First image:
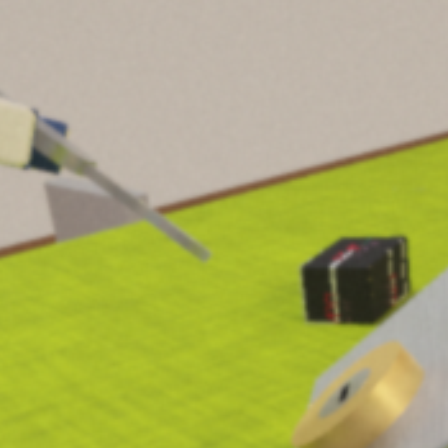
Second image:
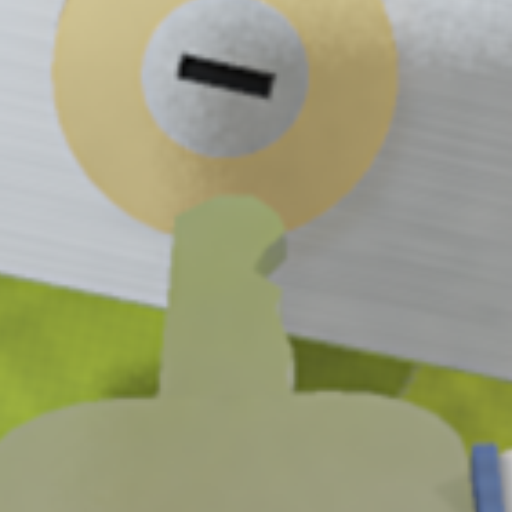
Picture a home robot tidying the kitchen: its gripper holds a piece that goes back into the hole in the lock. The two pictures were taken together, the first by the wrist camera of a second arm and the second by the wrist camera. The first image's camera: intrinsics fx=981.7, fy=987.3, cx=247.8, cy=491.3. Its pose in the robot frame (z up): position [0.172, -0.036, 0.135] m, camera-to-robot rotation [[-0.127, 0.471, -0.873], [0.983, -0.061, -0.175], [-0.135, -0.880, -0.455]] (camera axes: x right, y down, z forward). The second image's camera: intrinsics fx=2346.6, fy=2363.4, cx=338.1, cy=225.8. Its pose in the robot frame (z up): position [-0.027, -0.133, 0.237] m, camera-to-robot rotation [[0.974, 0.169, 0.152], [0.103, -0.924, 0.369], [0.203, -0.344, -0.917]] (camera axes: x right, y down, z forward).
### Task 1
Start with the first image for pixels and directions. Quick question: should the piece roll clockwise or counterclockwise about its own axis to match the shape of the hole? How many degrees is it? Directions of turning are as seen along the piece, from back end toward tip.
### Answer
Clockwise, 16 degrees

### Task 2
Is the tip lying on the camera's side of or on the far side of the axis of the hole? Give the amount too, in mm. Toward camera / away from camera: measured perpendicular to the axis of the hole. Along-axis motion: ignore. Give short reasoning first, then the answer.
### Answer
The first image: tip at [208, 258], hole at [344, 393]
The second image: tip at [234, 209], hole at [225, 76]
Let g be the gap along the axis, d the offset away from the first image's camera, and s the offset to the right in the first image
s ≈ -1.0 mm
In the first image it looks 36.1 mm out along the axis: 0.97 g + 0.23 d = 36.1
In the second image it looks -0.6 mm across the axis (right is positive): -1.0 d + 0.02 s = -0.6
Solving: g = 37.1 mm, d = 0.6 mm
Final answer: Far side, 0.6 mm

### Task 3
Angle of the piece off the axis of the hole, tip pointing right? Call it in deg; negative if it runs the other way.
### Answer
10

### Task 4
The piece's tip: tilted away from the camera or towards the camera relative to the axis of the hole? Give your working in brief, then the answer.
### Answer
If it were straight, the piece would be seen about 87° from end-on
It's seen about 91° from end-on
Its back end leans 91 - 87 = 4° away from the camera, so its tip points towards the camera
Final answer: Towards

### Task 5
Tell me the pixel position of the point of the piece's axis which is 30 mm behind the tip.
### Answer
[75, 160]

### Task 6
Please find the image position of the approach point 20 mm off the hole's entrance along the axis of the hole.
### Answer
[274, 319]

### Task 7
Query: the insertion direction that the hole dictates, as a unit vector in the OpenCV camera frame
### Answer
[0.69, 0.68, 0.24]

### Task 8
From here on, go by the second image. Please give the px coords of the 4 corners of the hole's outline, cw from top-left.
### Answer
[181, 52], [276, 73], [269, 100], [175, 78]

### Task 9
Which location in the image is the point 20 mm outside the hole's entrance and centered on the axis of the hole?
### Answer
[233, 133]

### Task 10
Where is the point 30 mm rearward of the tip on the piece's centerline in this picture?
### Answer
[226, 442]

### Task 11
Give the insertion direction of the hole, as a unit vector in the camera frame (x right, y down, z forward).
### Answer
[-0.07, -0.28, 0.96]

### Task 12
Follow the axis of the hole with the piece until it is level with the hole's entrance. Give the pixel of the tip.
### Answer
[220, 89]

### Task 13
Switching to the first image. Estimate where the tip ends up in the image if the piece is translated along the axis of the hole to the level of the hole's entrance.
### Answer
[340, 396]
